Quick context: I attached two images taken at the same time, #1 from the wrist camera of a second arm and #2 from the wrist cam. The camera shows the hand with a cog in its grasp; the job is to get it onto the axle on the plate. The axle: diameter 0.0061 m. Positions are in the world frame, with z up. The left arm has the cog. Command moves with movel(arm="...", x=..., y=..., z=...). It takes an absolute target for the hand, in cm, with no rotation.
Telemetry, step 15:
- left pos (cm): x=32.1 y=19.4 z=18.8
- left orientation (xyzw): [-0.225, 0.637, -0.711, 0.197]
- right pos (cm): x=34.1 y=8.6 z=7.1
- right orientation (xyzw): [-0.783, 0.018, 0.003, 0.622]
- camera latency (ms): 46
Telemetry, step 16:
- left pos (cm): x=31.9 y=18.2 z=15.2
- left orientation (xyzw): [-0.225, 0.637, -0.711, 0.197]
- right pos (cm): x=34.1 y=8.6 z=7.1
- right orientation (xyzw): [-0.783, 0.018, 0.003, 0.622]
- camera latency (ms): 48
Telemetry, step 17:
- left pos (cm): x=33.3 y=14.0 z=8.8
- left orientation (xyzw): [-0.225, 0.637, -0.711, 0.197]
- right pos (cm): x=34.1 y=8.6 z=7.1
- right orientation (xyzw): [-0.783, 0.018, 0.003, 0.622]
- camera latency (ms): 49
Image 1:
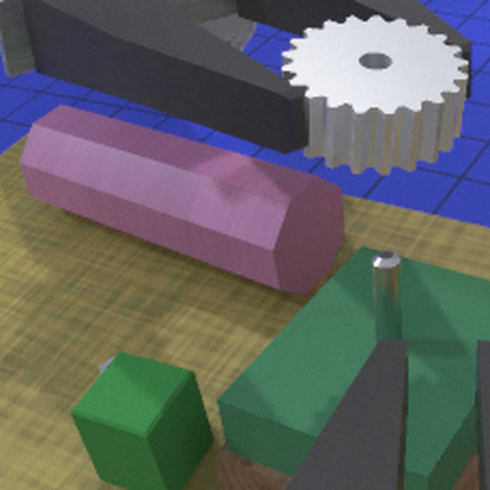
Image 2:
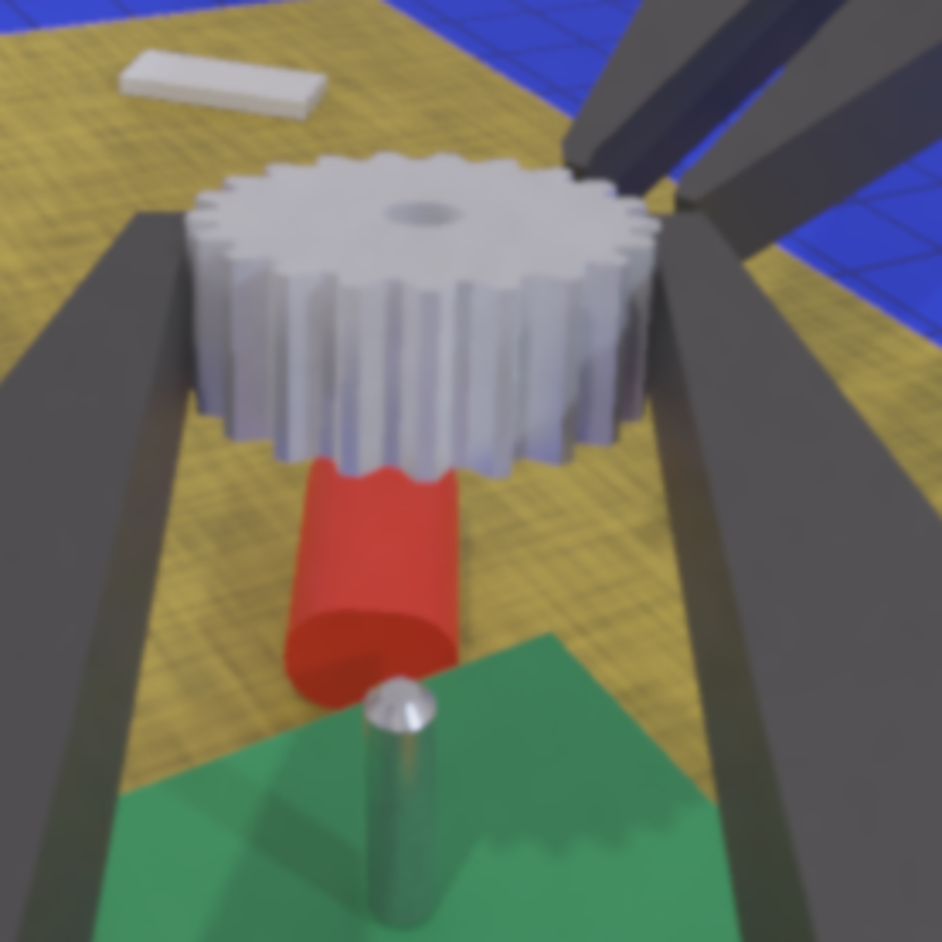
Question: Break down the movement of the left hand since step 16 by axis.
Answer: x=1.4 y=-4.2 z=-6.4
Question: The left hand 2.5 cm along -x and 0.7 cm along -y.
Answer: movel(arm="left", x=30.8, y=13.3, z=8.8)
